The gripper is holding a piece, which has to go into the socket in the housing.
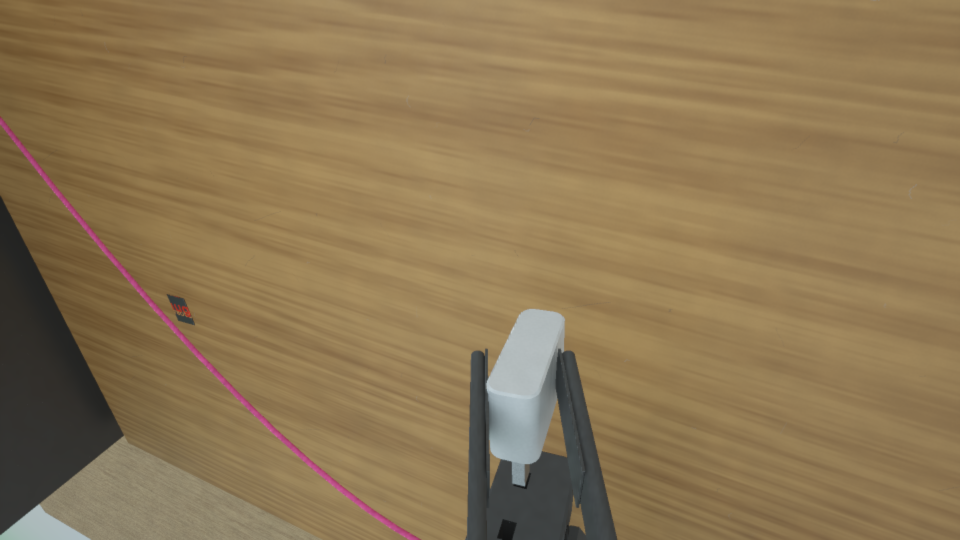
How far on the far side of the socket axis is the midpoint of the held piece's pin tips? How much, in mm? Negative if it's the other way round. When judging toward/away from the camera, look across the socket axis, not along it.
-1.4
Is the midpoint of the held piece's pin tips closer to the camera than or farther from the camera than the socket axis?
closer
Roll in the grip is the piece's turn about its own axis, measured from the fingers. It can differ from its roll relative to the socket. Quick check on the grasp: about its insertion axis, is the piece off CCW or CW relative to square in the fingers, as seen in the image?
CW
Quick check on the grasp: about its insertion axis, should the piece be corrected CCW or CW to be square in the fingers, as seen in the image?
CCW
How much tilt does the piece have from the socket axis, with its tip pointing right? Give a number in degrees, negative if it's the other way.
2
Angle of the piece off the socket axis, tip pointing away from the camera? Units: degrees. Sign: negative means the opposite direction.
-2
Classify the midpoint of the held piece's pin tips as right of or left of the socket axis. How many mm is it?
right, 4.7 mm
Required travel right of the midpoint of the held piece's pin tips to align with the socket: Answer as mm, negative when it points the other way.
-4.7
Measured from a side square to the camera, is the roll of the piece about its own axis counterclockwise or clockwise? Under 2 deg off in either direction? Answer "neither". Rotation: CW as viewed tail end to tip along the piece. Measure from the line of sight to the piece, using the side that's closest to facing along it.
clockwise
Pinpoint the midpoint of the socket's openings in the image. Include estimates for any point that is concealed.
(515, 503)
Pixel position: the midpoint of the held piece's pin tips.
(529, 451)
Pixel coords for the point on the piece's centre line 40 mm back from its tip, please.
(528, 357)
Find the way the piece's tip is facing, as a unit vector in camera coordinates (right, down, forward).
[0.05, 0.88, 0.48]
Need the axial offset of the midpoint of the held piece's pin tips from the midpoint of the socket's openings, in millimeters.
30.3 mm
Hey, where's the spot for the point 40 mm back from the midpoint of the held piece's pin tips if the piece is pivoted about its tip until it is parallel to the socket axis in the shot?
(532, 360)
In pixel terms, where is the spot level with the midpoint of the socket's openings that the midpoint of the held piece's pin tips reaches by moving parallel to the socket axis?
(527, 508)
